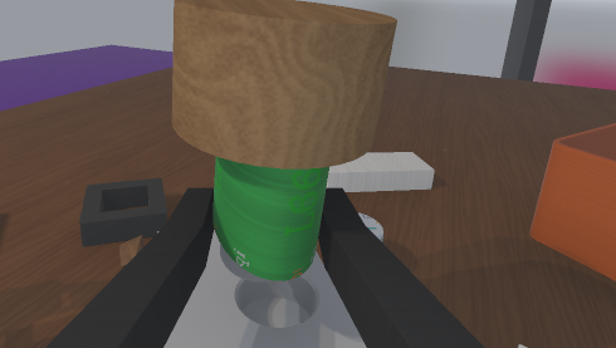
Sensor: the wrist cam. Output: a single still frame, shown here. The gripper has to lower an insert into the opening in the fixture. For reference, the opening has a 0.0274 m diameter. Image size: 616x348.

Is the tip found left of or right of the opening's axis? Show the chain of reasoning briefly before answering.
Tip at x=258, y=255, opening at x=277, y=293
Gap along the axis ≈ 15.3 mm
Pushed straight in, it lands at x=257, y=293
Its miss has a component of 19.7 px left
Scale that way ≈ 2.91 px/mm
Offset = 19.7 / 2.91 = 6.8 mm
Final answer: left
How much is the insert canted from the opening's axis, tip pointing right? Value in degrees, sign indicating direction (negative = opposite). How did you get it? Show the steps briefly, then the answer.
Tip at x=258, y=255
50 mm back along its center line: x=273, y=114
If it were straight, that would be at x=263, y=112
The difference has a component of 10.0 px right
At about 3.4 px/mm, that's 10.0 / 3.4 = 2.9 mm
Its top leans asin(2.9 / 50) = 3° that way, so its tip points left
Final answer: -3
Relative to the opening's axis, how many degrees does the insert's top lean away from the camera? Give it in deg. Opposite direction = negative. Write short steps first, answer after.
If it were straight, the insert would be seen about 54° from end-on
It's seen about 51° from end-on
Its top leans 54 - 51 = 3° towards the camera, so its tip points away from the camera
Final answer: -3
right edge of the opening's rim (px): x=316, y=296
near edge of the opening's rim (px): x=276, y=325
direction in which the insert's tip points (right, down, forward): [-0.09, 0.94, 0.33]
